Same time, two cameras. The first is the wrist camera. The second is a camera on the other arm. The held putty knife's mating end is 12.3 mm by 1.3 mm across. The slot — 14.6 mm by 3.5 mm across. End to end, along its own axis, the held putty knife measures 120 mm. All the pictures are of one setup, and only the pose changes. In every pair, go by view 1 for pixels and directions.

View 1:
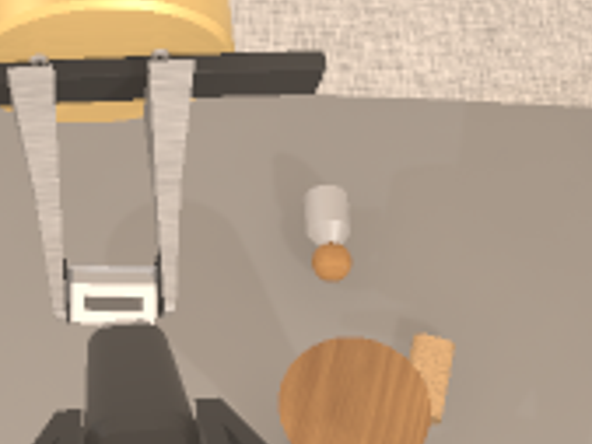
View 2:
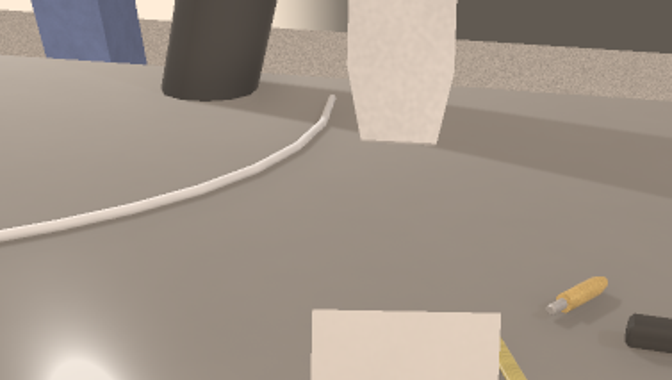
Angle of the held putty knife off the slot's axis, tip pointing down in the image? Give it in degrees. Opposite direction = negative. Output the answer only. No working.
0
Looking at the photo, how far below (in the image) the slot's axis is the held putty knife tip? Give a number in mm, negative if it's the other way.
+1.2
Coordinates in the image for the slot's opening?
[113, 304]
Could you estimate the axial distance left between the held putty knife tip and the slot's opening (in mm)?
20.3 mm

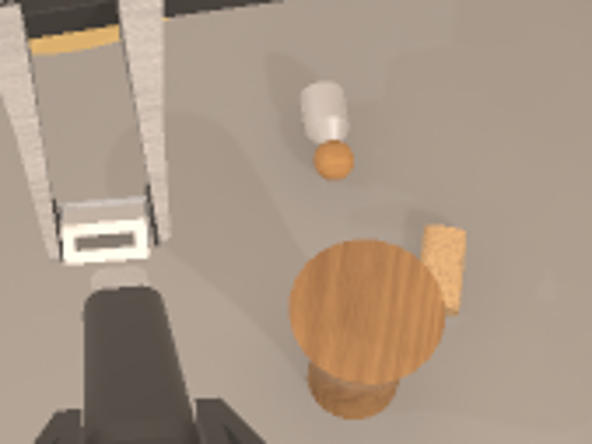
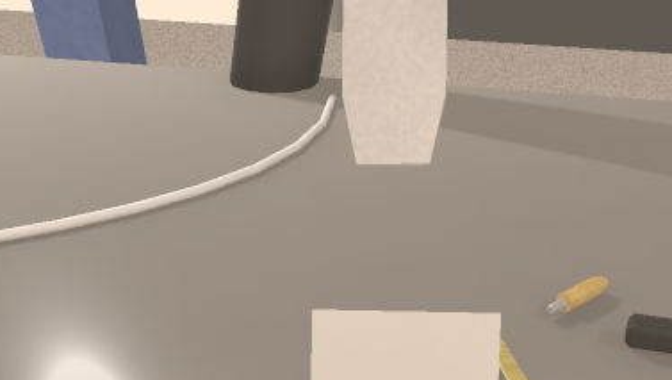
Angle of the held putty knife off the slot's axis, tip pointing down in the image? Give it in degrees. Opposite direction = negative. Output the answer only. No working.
-1
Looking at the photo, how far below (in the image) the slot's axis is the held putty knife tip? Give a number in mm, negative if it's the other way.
+2.9
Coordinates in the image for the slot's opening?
[104, 241]
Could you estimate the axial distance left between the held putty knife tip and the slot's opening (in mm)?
18.5 mm

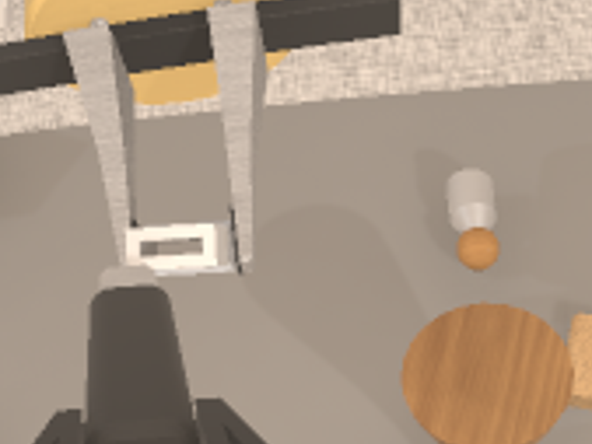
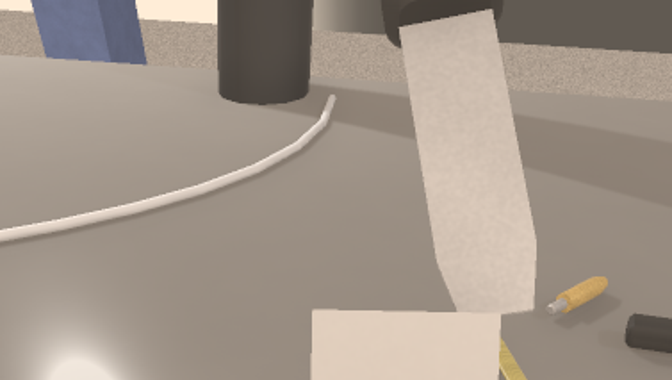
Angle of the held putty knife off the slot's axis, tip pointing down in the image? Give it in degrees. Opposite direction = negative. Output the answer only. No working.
-13
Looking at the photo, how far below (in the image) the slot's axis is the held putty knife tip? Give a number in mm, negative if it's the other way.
+4.6
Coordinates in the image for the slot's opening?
[170, 247]
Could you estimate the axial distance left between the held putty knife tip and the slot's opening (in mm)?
1.1 mm
